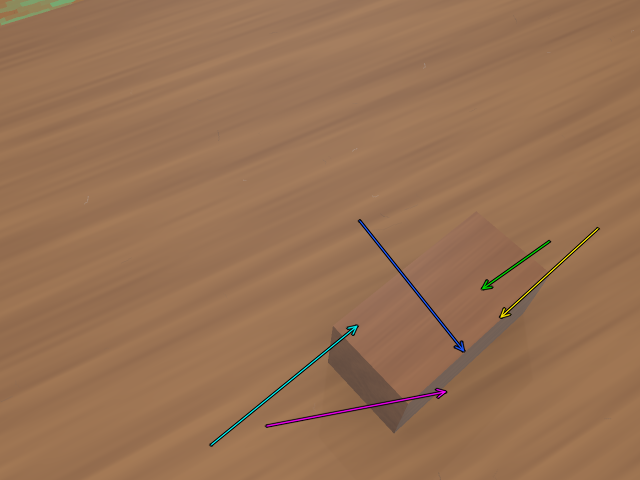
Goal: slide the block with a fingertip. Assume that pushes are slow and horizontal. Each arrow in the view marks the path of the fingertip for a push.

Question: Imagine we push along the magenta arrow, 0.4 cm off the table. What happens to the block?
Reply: It slides, and turns counterclockwise by about 35° (seen from above).

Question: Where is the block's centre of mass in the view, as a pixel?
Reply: (436, 319)
